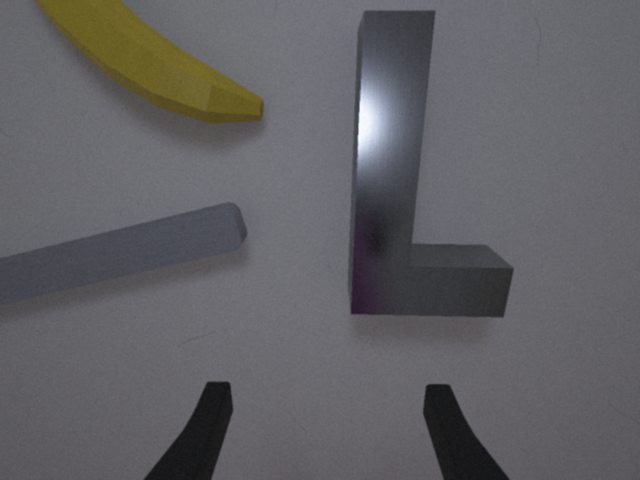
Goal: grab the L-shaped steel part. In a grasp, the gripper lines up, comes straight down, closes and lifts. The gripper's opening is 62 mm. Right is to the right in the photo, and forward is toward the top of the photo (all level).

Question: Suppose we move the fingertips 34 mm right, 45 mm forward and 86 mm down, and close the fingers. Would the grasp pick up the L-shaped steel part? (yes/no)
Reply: yes

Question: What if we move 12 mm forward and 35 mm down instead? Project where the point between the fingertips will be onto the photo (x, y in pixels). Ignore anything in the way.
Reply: (327, 309)

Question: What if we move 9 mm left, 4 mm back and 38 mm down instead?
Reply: (306, 339)

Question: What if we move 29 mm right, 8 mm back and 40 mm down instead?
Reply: (393, 344)

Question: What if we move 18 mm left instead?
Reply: (271, 396)

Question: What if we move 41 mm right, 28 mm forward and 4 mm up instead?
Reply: (473, 331)

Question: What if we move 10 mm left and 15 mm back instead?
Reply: (296, 431)

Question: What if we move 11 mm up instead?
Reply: (327, 424)

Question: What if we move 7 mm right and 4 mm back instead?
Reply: (348, 407)
